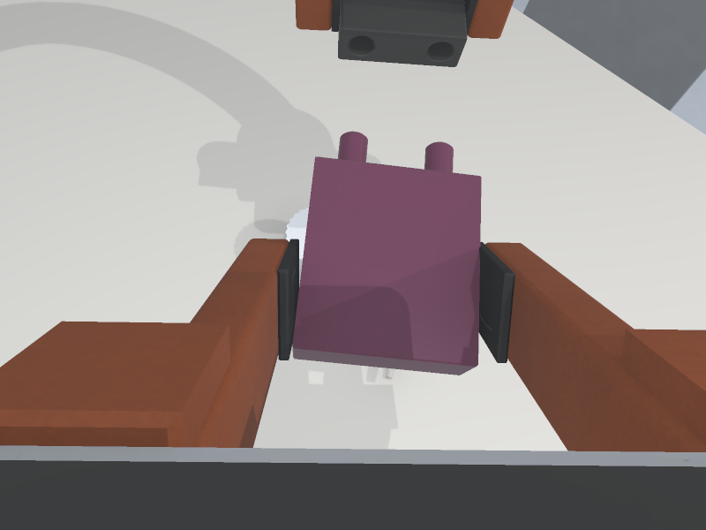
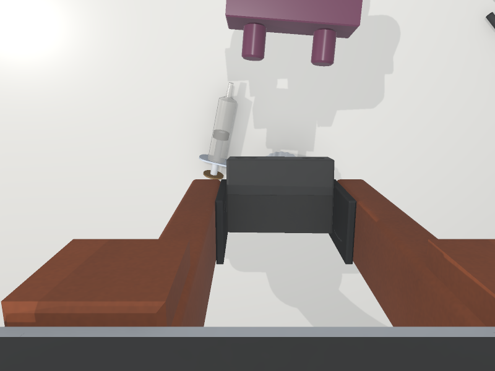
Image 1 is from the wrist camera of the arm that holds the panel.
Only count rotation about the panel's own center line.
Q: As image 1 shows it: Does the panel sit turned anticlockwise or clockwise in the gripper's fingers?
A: Clockwise
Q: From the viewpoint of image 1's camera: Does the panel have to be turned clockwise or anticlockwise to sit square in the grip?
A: Anticlockwise
